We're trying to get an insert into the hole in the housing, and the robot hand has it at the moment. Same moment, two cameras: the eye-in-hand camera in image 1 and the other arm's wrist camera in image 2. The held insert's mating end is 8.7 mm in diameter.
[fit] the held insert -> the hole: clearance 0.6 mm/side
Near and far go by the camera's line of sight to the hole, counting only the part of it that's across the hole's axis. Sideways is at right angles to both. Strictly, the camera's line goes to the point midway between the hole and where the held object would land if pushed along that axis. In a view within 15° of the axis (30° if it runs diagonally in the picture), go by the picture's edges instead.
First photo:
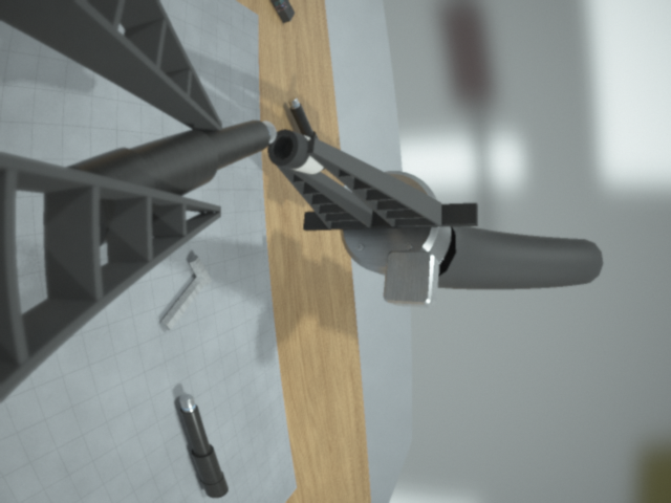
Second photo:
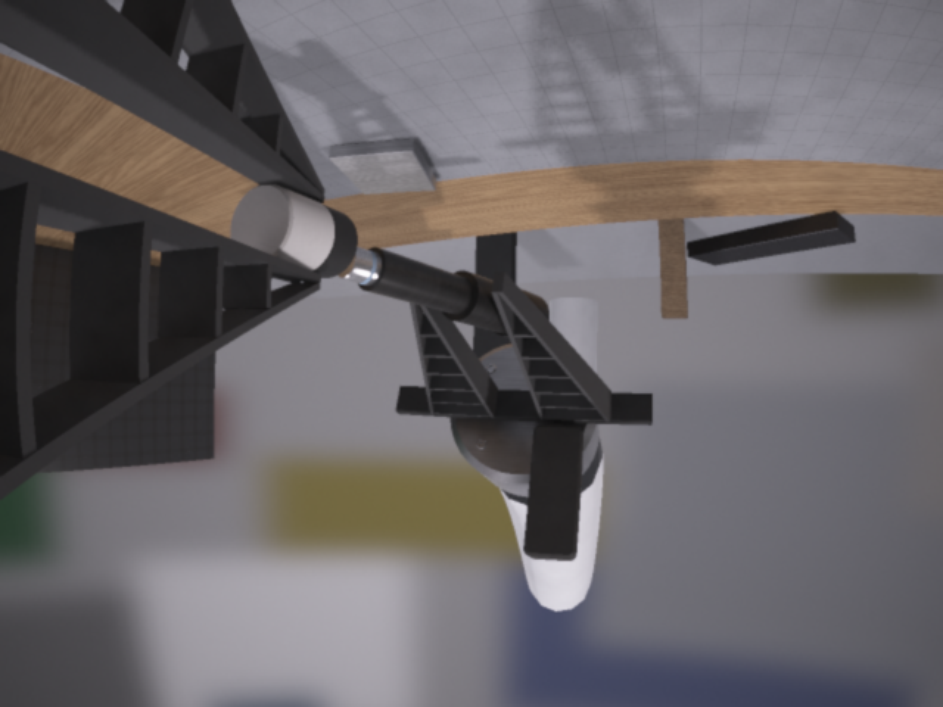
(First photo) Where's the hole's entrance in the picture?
[282, 147]

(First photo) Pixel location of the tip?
[266, 132]

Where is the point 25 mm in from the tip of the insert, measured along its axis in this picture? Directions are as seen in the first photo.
[229, 145]

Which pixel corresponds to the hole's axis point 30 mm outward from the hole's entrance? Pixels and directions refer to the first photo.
[230, 131]

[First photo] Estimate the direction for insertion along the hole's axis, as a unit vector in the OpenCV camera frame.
[0.47, -0.05, 0.88]

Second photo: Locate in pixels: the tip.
[345, 261]

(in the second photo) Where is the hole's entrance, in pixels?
[328, 244]

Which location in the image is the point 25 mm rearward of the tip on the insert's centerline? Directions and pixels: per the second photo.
[417, 282]

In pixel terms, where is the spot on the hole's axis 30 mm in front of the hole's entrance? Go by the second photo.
[386, 262]

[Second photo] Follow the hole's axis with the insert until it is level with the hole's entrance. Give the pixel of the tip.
[316, 253]

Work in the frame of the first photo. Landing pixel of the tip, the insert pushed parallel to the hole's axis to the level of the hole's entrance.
[286, 139]

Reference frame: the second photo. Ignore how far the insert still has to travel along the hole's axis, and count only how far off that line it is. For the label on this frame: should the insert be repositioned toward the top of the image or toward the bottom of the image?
Top

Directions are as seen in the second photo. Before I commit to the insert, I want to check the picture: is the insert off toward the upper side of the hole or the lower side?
It's off toward the lower side in the picture.

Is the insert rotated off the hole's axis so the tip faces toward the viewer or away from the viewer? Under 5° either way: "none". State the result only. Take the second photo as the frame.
away

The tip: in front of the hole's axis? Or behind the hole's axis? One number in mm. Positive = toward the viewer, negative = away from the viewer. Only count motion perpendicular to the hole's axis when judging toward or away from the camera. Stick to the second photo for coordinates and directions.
-2.3

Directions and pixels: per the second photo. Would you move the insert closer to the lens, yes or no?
Yes

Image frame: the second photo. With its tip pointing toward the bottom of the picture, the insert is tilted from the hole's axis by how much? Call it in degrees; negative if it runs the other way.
-1
